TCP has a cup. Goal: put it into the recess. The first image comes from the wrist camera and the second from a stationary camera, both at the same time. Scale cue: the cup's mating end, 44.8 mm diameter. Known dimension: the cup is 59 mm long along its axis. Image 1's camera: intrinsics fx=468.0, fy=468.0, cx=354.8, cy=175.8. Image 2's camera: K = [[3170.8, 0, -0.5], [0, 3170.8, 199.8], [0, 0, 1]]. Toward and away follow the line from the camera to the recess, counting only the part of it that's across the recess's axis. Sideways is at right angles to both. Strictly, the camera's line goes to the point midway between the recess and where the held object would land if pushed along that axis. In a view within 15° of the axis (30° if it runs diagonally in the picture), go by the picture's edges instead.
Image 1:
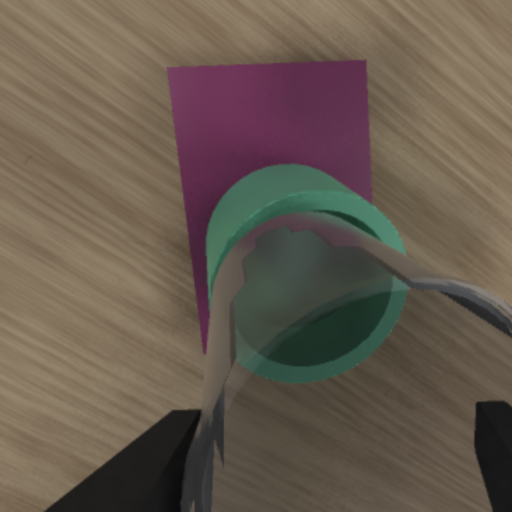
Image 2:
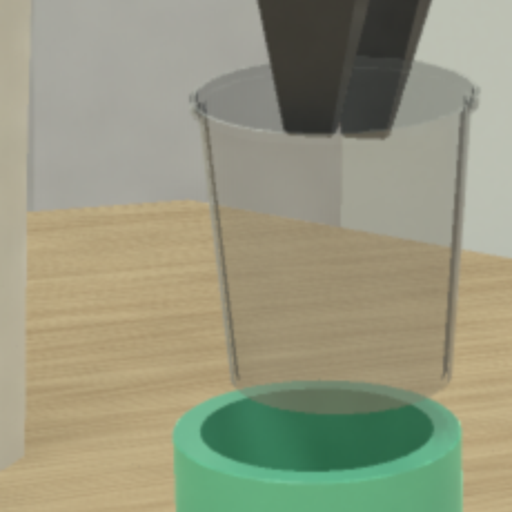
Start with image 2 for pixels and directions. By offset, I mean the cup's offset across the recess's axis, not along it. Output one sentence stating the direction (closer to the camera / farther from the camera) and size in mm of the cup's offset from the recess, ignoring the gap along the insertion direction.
The cup is 5 mm farther from the camera.
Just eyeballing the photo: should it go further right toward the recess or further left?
It should go further left.
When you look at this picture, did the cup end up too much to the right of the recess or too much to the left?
right
